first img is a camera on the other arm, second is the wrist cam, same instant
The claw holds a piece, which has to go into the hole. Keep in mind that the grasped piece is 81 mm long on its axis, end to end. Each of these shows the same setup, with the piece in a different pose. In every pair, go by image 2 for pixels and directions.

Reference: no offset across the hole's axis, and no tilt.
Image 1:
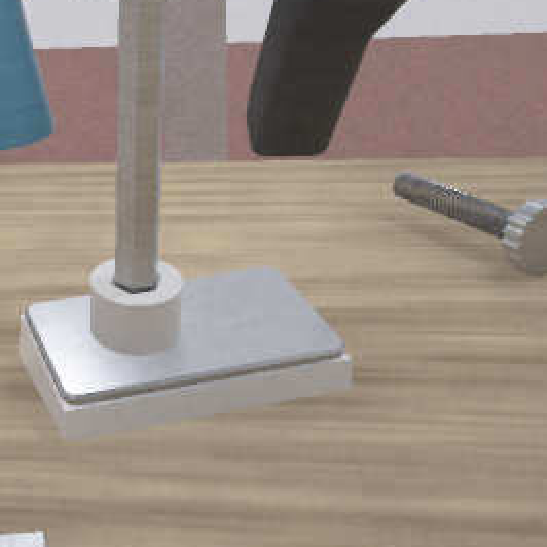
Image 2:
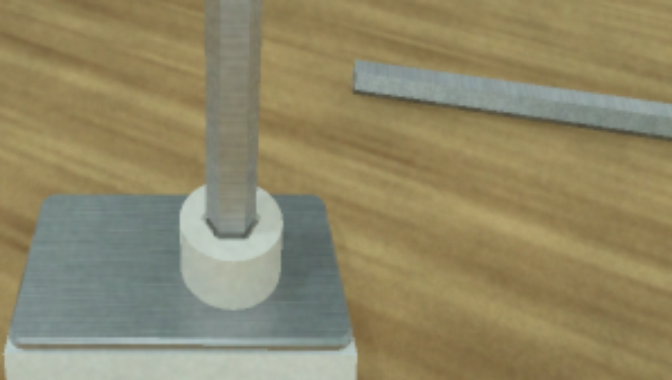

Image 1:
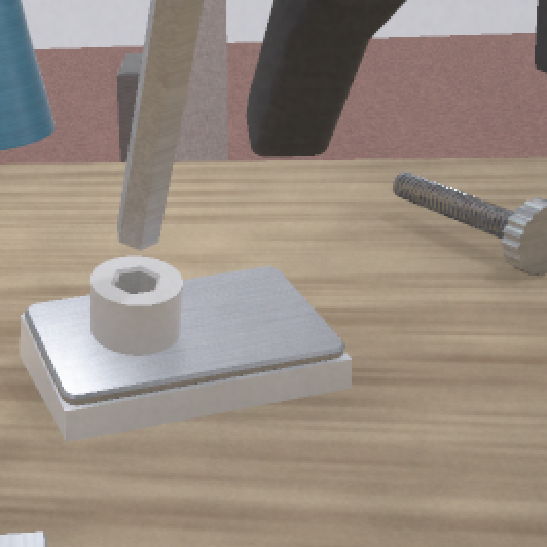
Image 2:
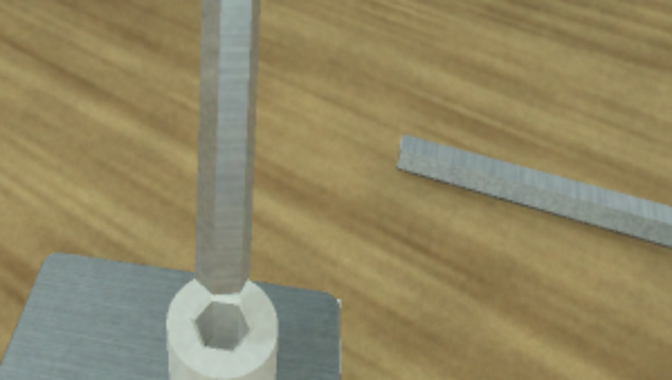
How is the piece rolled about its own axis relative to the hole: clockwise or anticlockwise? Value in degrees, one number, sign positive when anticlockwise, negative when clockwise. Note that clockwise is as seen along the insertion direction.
17.4
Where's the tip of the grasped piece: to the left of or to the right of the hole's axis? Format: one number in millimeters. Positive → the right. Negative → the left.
0.0
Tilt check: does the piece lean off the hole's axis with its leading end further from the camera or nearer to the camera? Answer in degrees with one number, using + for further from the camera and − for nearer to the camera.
-15.6
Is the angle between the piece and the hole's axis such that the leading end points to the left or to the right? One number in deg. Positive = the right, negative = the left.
-1.7
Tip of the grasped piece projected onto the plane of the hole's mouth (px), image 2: (222, 321)

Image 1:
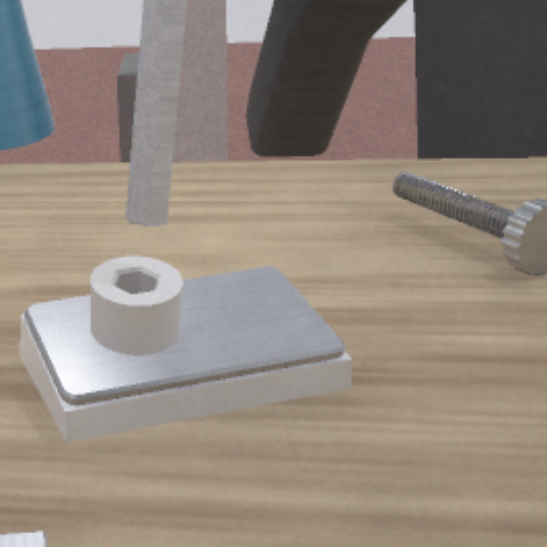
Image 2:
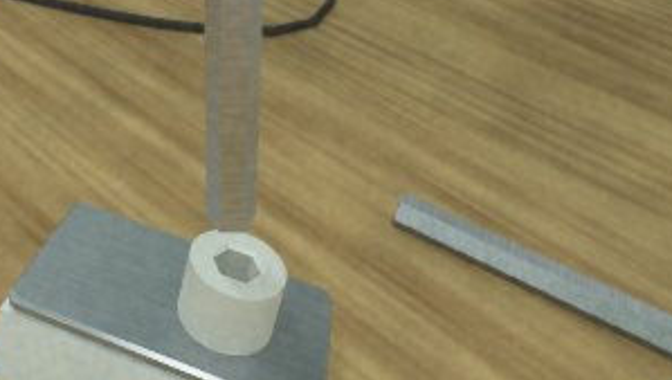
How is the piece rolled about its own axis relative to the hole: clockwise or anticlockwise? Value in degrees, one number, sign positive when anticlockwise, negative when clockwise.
16.3
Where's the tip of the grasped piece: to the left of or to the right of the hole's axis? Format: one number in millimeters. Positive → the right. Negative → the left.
-3.4
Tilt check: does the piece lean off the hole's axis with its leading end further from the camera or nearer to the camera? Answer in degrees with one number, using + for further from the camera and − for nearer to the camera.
14.1
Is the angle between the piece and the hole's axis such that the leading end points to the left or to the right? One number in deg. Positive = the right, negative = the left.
9.4
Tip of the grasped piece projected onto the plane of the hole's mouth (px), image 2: (218, 268)

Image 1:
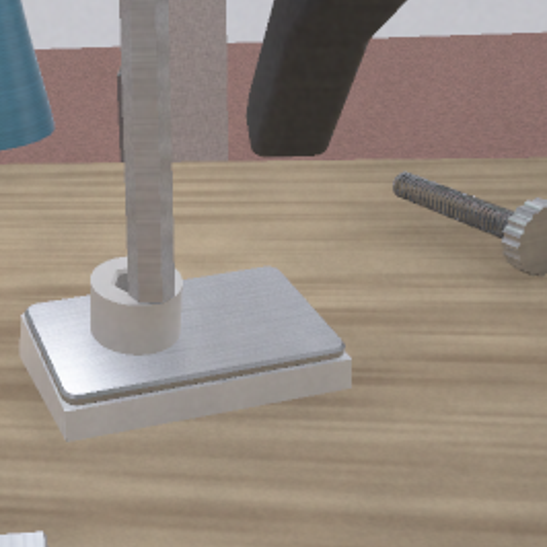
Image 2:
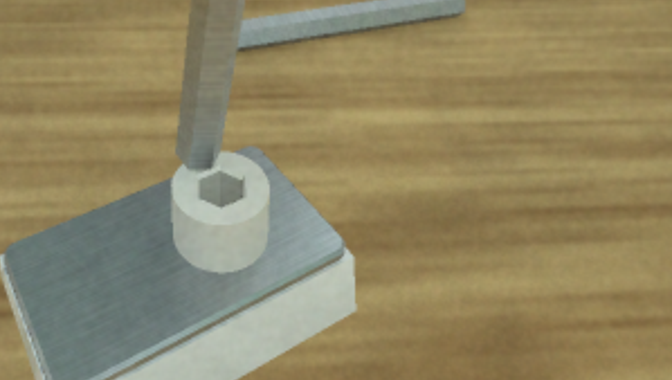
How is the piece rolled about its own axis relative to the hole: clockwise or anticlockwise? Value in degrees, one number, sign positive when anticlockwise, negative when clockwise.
-23.2
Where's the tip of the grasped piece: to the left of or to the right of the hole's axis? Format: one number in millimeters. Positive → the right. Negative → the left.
-4.5
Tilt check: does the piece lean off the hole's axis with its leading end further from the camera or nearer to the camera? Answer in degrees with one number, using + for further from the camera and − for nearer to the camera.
13.4
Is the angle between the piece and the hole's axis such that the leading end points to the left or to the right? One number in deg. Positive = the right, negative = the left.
-5.2
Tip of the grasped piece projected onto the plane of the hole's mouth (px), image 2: (197, 158)
